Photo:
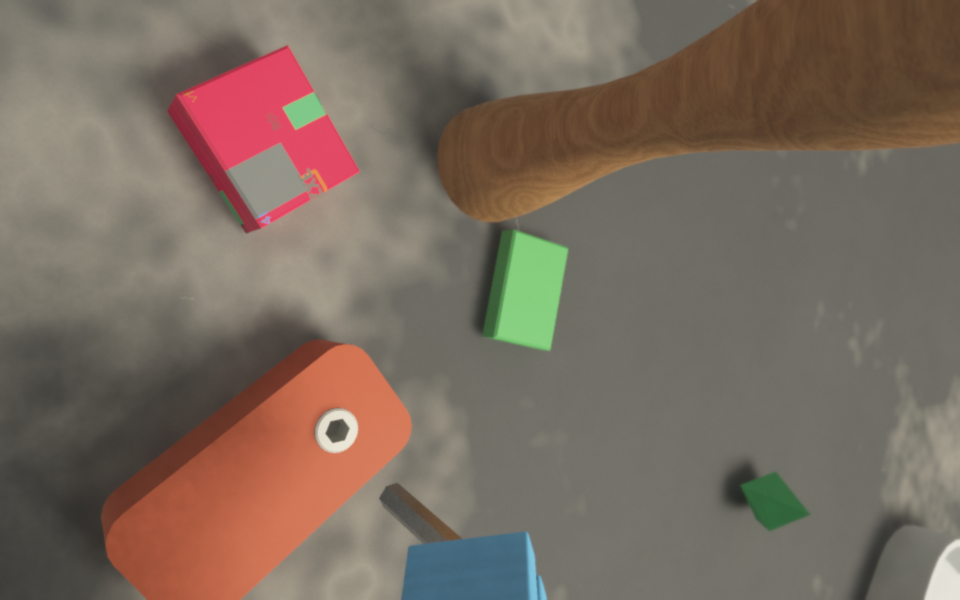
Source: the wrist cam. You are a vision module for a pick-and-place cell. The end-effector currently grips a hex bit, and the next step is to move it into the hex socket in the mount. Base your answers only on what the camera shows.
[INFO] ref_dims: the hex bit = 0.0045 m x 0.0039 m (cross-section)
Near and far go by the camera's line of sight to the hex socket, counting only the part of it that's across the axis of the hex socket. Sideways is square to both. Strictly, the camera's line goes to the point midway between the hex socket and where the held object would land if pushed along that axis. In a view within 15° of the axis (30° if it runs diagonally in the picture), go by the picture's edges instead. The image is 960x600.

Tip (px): [389, 493]

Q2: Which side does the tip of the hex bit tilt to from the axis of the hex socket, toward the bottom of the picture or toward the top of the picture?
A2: Up
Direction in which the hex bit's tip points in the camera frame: [-0.67, -0.33, 0.66]

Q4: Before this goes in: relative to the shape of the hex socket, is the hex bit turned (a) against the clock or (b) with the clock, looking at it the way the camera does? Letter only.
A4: b

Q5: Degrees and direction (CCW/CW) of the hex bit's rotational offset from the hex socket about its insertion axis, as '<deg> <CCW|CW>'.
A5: 4.0 CW
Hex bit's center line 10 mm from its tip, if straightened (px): [416, 510]
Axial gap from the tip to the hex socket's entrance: 22 mm
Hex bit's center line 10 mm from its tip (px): [427, 527]
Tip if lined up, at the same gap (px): [385, 454]
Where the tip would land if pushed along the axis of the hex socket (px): [341, 464]
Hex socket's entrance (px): [337, 430]

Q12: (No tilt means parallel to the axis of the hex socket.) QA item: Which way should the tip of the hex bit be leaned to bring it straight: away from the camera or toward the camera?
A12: The tip should be leaned 21.4° away from the camera.

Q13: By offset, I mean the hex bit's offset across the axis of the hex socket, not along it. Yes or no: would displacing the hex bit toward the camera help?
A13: Yes

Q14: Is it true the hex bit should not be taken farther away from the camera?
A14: Yes
